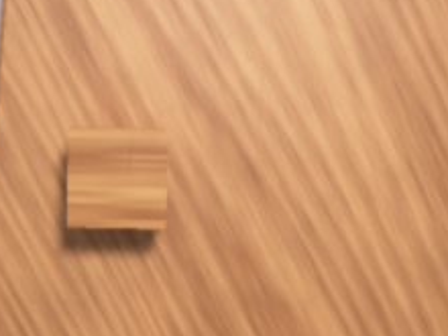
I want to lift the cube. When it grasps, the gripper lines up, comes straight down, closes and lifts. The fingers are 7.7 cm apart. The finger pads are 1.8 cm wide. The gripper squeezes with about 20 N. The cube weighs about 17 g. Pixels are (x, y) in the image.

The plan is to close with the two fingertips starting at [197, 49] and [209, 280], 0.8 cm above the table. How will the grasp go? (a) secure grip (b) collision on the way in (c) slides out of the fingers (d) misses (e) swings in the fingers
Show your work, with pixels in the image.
Way in: clear.
Between the pads: nothing. They close 0.3 cm to the side of it.
Answer: d
